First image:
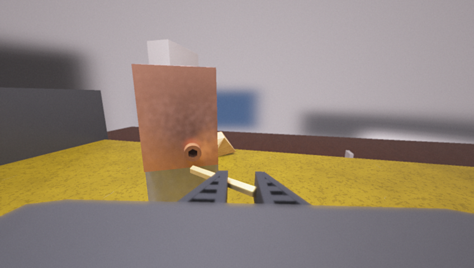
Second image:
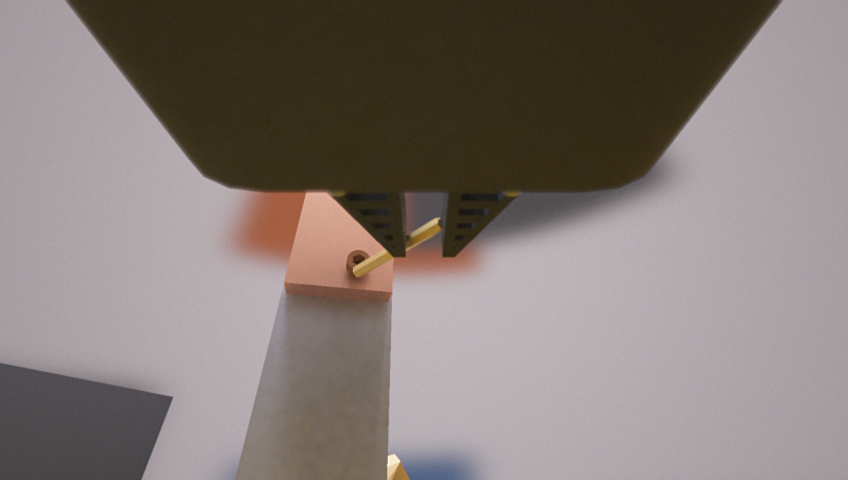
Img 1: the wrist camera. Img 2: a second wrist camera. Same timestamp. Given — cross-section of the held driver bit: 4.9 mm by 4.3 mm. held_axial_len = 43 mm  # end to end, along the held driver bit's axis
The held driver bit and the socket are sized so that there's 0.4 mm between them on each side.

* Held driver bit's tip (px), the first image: [192, 169]
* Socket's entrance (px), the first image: [192, 153]
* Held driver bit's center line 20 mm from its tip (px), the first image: [217, 178]
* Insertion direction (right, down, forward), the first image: [-0.27, -0.20, 0.94]
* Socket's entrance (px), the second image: [358, 259]
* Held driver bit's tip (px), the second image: [356, 272]
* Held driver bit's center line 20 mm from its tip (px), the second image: [392, 251]
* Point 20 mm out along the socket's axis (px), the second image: [364, 231]
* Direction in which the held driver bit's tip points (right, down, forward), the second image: [-0.76, 0.43, 0.49]
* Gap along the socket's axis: 0.4 cm
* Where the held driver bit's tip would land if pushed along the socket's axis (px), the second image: [355, 276]
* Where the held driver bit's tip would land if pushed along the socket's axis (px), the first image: [192, 167]

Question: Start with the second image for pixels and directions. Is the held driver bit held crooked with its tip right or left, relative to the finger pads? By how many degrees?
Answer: 49° left

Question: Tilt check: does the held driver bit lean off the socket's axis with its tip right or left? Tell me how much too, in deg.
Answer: 34° left

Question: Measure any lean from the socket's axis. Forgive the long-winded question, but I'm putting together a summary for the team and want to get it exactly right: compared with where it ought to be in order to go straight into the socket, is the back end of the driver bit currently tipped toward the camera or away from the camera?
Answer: Away

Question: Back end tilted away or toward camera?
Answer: away

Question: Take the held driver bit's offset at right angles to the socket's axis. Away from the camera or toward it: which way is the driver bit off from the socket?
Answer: toward

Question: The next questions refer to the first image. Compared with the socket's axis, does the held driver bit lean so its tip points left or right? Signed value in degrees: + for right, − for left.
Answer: -34
